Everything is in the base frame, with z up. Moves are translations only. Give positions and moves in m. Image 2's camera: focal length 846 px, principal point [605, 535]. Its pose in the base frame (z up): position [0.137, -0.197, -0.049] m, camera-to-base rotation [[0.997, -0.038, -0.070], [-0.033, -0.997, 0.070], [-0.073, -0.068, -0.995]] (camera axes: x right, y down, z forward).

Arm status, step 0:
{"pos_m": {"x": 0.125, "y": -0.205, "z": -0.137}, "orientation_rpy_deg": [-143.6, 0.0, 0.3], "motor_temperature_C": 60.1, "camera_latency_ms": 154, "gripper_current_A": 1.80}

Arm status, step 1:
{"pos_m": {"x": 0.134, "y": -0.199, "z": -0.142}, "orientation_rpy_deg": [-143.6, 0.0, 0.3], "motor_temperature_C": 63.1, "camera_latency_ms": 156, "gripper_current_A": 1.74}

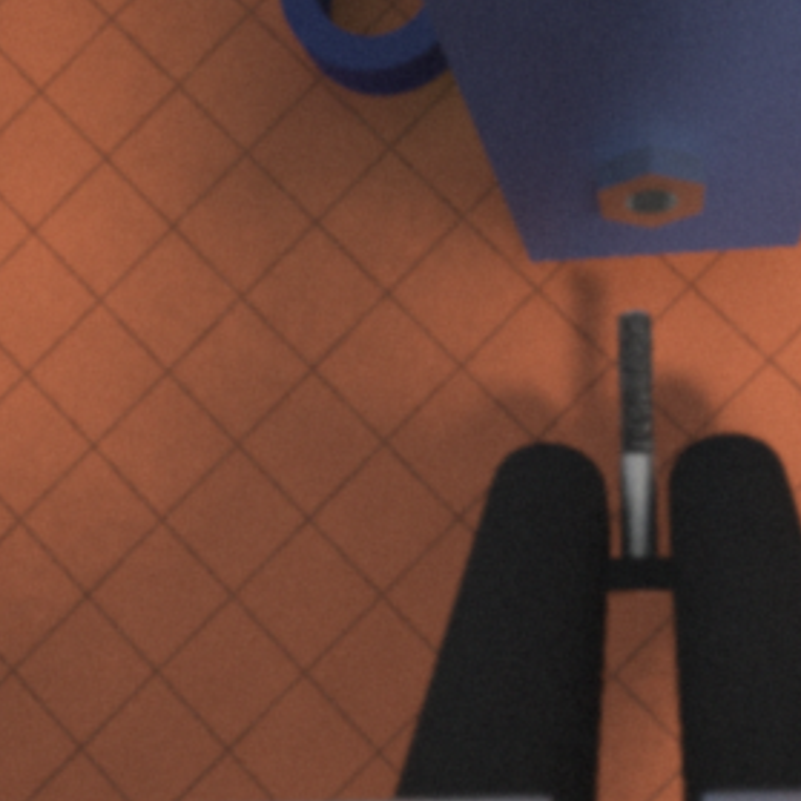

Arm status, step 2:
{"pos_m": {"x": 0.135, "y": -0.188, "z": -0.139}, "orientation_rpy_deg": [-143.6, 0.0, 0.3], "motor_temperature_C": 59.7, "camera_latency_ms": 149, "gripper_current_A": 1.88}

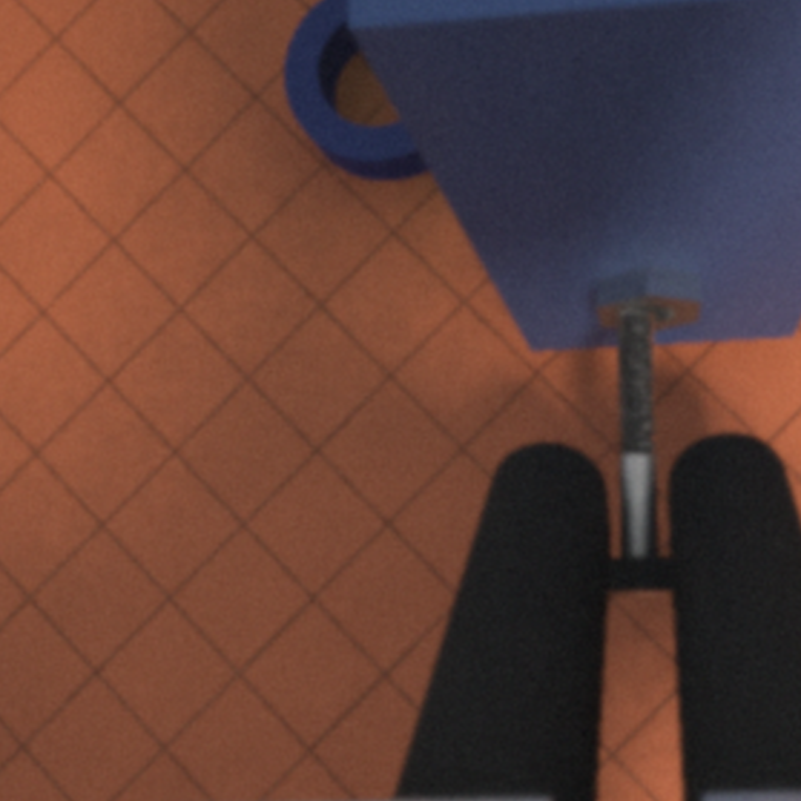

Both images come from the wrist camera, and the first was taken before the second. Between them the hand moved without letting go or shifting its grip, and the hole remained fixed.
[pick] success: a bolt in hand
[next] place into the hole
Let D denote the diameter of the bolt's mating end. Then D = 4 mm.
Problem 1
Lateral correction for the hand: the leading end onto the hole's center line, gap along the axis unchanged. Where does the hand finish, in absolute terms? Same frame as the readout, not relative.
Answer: {"x": 0.136, "y": -0.188, "z": -0.139}

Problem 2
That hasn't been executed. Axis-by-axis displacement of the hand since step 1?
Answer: {"x": 0.001, "y": 0.011, "z": 0.003}

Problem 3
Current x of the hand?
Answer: 0.135
